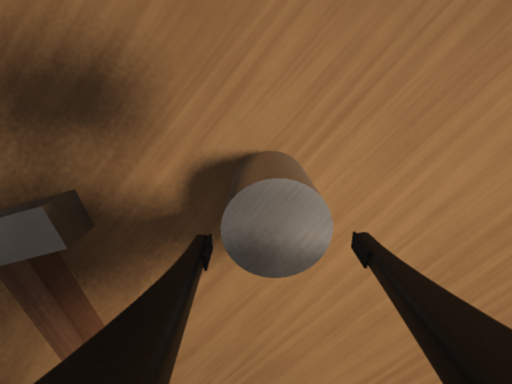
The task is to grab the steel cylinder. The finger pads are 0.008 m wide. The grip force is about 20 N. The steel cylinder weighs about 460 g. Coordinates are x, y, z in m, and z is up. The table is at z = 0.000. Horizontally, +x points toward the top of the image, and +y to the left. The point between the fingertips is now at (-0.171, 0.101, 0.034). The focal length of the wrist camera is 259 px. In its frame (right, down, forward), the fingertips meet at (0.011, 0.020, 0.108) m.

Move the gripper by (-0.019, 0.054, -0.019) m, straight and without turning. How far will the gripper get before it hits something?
About 0.019 m

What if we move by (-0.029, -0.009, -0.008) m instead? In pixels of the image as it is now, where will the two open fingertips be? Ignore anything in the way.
(237, 284) and (358, 283)
